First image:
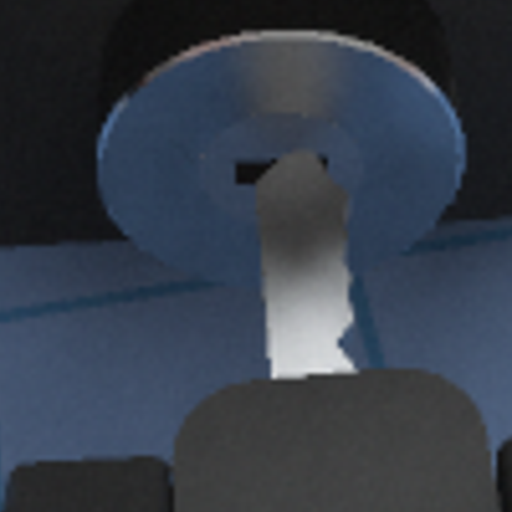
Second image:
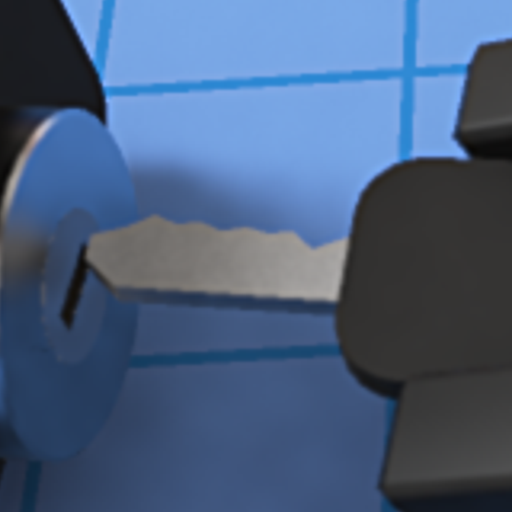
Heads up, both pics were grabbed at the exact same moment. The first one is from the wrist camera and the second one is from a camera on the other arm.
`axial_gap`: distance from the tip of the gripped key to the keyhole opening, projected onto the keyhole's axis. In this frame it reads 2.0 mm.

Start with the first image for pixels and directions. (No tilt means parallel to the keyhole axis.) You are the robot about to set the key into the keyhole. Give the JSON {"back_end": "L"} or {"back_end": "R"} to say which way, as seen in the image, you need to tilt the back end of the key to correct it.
{"back_end": "L"}

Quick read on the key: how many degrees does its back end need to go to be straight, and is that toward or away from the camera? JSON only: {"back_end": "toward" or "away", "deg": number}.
{"back_end": "toward", "deg": 4}

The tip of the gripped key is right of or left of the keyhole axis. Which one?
right

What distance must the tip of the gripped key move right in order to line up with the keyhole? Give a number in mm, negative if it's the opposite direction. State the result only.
-1.5

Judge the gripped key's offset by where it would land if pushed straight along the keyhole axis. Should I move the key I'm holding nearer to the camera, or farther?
I should move it farther.

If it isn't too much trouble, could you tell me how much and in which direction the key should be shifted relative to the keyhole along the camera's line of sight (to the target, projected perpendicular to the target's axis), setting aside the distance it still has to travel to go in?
2.9 mm away from the camera

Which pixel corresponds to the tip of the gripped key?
[299, 161]

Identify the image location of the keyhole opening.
[281, 170]

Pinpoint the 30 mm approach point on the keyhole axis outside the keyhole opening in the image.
[298, 468]

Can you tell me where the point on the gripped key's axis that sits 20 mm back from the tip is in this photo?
[321, 364]

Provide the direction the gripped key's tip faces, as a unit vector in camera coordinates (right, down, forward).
[-0.12, -0.70, 0.70]

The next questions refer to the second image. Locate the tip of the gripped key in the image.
[92, 254]

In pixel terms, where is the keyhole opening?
[76, 285]

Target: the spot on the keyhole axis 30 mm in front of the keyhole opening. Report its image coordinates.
[415, 306]

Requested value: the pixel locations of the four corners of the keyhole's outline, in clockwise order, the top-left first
[82, 240], [92, 257], [69, 332], [58, 315]

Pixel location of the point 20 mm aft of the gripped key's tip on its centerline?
[324, 269]

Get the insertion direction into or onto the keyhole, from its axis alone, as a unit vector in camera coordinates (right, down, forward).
[-0.99, -0.06, 0.11]

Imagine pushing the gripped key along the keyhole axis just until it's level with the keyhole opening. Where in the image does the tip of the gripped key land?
[69, 253]

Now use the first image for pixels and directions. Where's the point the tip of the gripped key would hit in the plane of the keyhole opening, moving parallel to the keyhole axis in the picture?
[298, 144]
